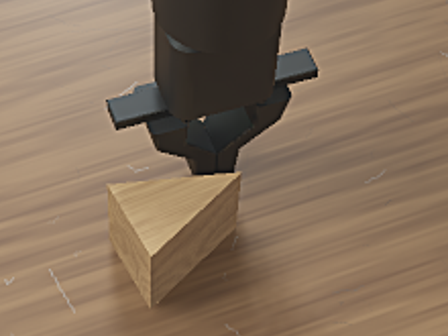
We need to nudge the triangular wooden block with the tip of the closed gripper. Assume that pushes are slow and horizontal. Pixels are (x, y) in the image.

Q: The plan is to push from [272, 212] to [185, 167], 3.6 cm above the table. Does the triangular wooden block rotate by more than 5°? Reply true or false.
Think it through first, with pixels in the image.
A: In the image, it goes mostly left.
The center of mass is at [166, 232]. Projected to the push's height, it's at [166, 214].
The push's line passes above the center of mass.
Pushing left, above the center of mass, turns it counterclockwise.
Answer: true
